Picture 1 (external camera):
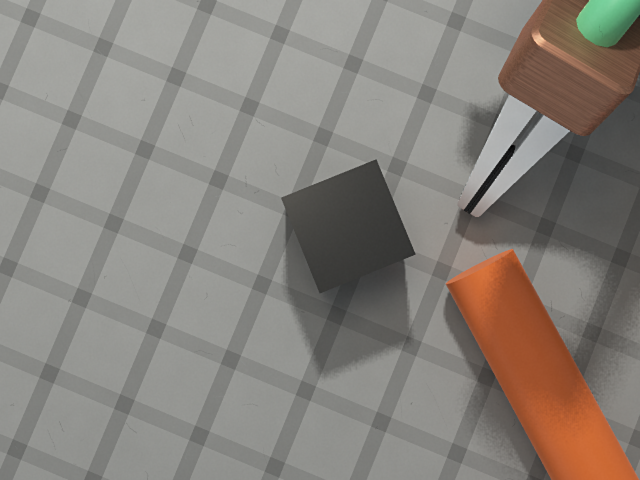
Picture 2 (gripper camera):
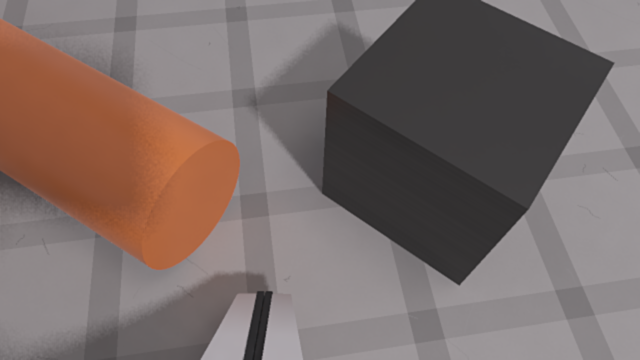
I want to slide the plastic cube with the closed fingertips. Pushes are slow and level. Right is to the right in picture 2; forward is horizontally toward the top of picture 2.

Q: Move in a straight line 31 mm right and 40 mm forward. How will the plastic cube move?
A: It slides, and turns clockwise by about 15° (seen from above).
